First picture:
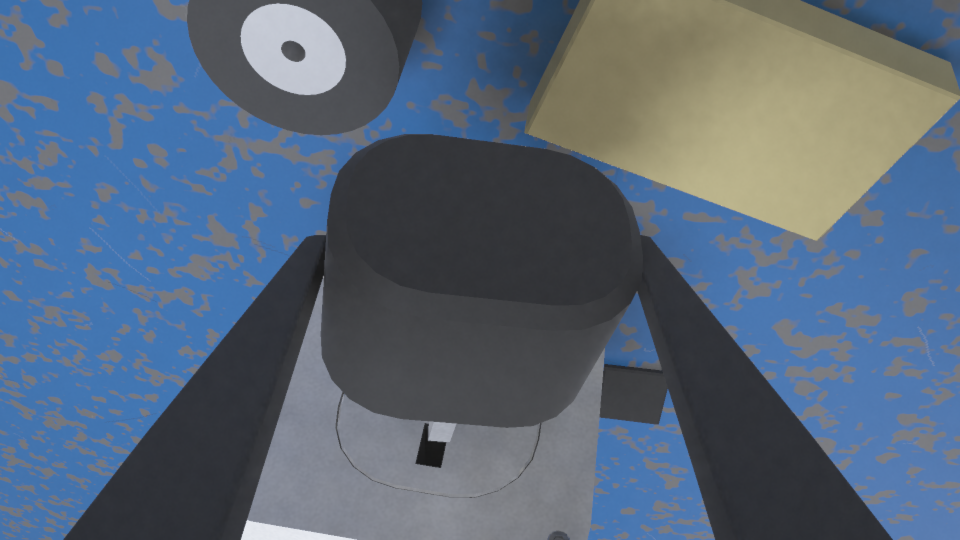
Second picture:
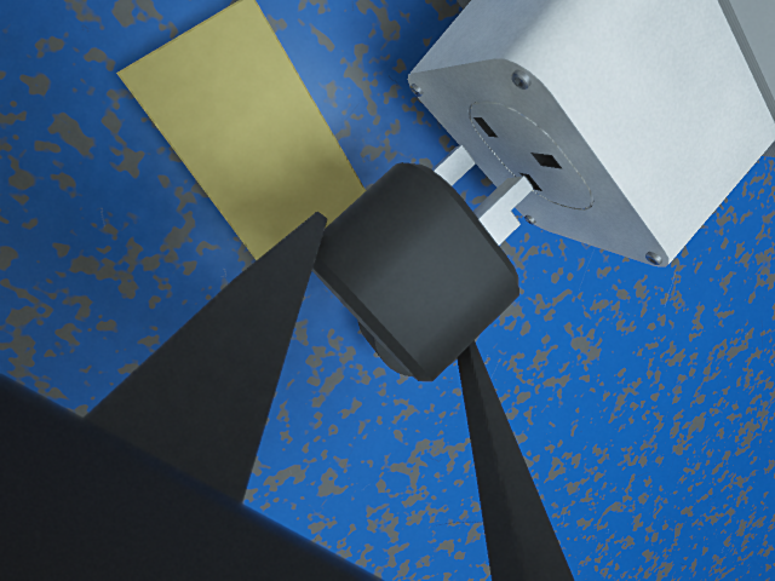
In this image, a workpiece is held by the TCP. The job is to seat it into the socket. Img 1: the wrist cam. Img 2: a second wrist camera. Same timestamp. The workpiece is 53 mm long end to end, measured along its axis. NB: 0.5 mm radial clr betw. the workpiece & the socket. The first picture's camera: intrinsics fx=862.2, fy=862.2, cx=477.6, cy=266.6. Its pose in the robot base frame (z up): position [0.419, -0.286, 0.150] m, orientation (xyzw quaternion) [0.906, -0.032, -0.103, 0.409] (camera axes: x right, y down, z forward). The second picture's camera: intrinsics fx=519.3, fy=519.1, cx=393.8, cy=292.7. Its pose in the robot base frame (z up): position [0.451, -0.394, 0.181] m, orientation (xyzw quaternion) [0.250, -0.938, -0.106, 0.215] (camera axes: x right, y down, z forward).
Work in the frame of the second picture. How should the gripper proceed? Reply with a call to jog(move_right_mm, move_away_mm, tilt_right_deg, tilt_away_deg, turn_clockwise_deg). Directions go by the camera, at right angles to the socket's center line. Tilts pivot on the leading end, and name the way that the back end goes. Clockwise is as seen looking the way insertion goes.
jog(0.2, -0.3, 6, 7, 9)
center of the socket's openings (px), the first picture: [440, 411]
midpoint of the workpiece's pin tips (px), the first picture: [440, 386]
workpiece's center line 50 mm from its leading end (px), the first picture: [488, 226]
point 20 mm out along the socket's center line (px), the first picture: [440, 354]
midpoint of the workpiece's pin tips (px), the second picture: [506, 183]
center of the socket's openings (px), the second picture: [528, 158]
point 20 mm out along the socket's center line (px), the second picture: [479, 216]
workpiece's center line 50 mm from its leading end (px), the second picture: [368, 314]
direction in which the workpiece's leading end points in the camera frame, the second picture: [0.72, -0.69, 0.11]
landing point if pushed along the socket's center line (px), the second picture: [528, 158]
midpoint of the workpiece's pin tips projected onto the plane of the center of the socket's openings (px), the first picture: [440, 410]
